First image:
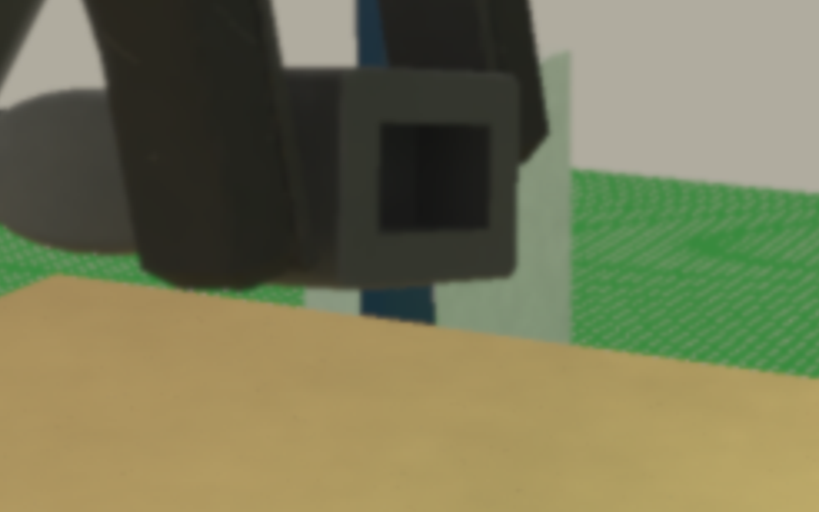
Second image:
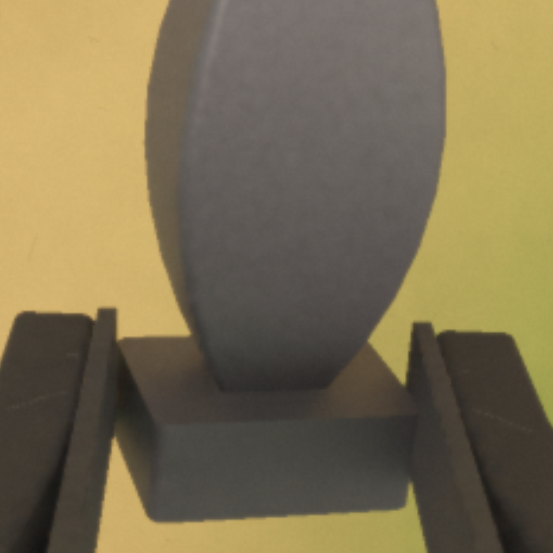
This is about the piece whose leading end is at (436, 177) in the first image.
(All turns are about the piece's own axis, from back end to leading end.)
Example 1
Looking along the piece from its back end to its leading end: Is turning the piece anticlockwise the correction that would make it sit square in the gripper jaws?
No
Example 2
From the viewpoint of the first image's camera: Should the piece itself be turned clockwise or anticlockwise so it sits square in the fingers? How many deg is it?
Anticlockwise, 15°
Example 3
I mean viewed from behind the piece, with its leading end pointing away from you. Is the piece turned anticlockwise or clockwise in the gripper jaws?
Anticlockwise
